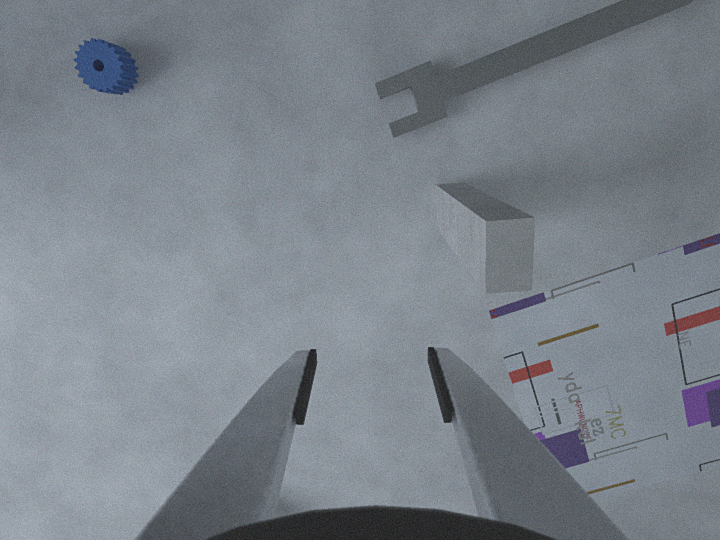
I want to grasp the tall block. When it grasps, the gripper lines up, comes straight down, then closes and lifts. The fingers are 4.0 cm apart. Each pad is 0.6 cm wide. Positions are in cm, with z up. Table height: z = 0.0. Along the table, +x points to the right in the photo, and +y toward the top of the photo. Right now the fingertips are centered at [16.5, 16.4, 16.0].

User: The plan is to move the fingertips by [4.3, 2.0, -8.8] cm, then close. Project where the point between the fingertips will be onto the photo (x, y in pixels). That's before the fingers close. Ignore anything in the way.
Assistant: [448, 242]

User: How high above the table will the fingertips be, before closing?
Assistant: 7.2 cm

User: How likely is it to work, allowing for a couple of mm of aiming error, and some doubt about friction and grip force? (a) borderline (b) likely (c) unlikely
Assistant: c

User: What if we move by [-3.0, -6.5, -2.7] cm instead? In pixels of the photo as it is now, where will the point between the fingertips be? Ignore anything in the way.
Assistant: [307, 447]

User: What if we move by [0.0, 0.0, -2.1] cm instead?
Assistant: [371, 329]

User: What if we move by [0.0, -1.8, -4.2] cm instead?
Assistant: [370, 344]

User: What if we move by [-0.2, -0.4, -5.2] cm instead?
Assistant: [367, 308]
